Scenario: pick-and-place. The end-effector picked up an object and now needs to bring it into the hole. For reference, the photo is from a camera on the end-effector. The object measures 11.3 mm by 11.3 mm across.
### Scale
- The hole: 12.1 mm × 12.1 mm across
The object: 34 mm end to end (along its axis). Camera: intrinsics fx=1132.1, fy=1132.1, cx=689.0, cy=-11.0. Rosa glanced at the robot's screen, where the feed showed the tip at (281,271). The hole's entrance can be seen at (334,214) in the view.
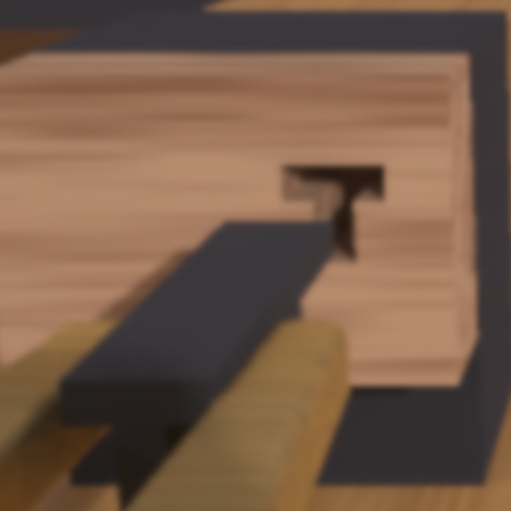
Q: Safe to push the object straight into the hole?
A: Not yet. Tilt the object's back end 2 deg left, pivoting on its tip. Shift the object 1 mm right and 1 mm toward the top of the picture. Then guide it straight in.
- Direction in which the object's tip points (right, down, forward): [-0.04, -0.15, 0.99]
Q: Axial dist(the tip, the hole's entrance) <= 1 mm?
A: No
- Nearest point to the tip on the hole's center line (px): (294,259)
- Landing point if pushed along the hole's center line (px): (322,226)
